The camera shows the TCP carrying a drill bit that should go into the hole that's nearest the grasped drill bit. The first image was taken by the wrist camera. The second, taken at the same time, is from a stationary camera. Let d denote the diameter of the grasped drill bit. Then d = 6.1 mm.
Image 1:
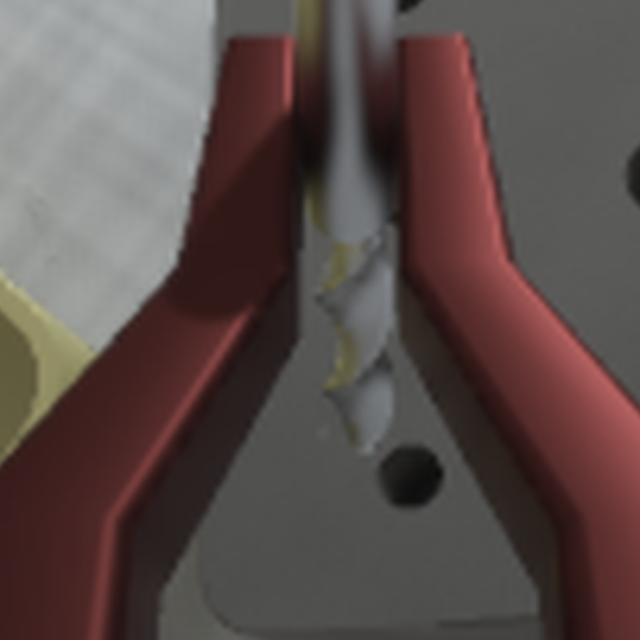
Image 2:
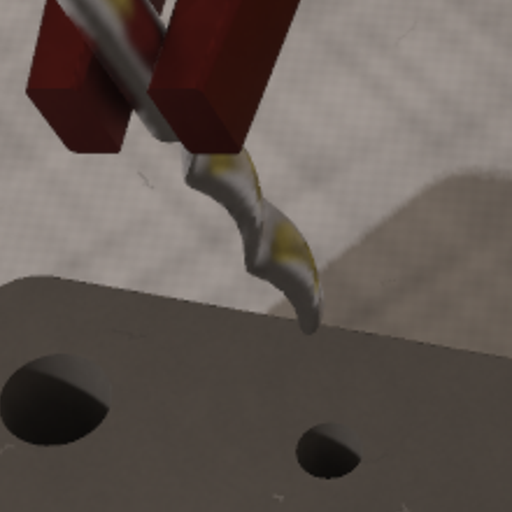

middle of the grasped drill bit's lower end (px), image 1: (359, 424)
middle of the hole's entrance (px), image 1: (409, 476)
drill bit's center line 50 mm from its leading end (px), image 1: (345, 56)
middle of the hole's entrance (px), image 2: (329, 450)
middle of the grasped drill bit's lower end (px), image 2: (310, 307)
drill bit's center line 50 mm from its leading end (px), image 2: (106, 5)
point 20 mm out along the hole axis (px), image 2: (321, 326)
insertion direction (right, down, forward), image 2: [0.00, 0.73, 0.68]
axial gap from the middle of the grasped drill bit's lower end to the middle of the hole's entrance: 22 mm
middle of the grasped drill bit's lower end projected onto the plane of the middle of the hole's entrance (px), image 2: (321, 446)
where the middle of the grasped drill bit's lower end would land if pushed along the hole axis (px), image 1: (419, 478)
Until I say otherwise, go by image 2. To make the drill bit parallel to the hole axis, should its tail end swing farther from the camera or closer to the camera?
farther
